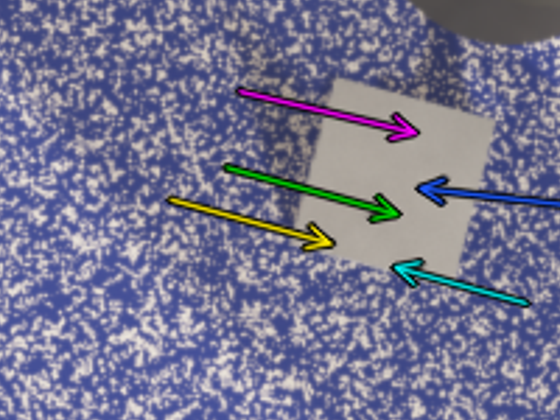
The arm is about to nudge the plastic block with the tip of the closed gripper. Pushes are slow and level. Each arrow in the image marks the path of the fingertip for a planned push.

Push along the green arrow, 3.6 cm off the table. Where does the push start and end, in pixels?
From [226, 167] to [396, 214]

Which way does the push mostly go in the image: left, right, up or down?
right

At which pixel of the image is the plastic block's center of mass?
[388, 185]

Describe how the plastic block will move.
It slides, and turns counterclockwise by about 30° (seen from above).
